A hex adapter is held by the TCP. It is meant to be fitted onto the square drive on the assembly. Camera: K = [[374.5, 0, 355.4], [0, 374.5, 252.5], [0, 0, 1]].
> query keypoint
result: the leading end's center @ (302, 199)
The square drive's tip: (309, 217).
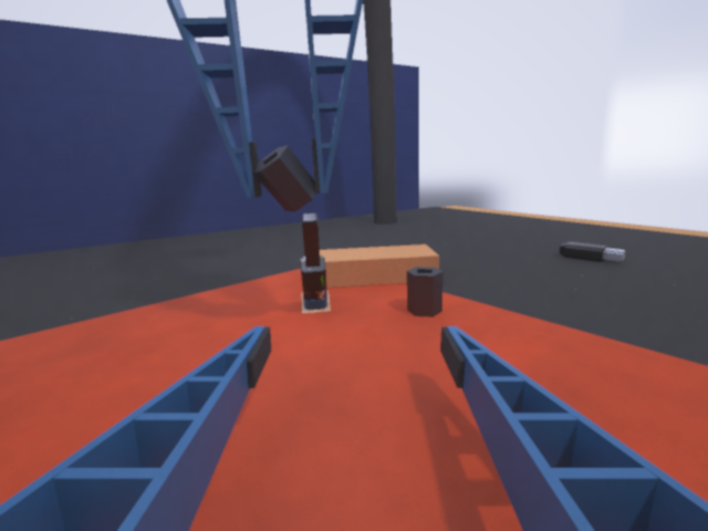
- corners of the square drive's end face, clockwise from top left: (302, 213), (316, 213), (316, 220), (303, 221)
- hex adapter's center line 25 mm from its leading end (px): (273, 163)
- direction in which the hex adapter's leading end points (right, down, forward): [0.54, 0.67, 0.51]
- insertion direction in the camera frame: [-0.02, 0.76, 0.65]
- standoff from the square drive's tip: 1.3 cm
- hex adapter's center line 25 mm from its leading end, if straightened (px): (299, 158)
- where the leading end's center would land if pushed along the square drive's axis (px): (304, 218)
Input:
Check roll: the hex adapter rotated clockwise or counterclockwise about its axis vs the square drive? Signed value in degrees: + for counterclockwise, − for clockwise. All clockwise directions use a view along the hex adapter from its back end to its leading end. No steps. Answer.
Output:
+7.5
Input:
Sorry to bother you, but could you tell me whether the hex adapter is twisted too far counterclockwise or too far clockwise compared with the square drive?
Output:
Counterclockwise
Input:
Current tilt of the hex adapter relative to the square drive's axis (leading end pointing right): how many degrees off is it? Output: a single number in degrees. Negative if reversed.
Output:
+32.8
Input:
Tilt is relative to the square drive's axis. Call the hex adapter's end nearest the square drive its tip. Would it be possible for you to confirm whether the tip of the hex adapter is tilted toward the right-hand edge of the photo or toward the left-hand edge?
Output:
It is tilted toward the right-hand edge.
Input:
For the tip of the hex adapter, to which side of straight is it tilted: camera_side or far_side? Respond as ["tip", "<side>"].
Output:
["tip", "camera_side"]
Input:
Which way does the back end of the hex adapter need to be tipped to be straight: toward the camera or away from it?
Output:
The back end needs to be tipped toward the camera.
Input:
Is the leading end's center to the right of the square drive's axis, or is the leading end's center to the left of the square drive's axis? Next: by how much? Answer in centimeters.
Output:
left, 0.3 cm
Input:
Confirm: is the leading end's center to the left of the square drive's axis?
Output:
yes
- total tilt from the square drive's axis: 33.9°
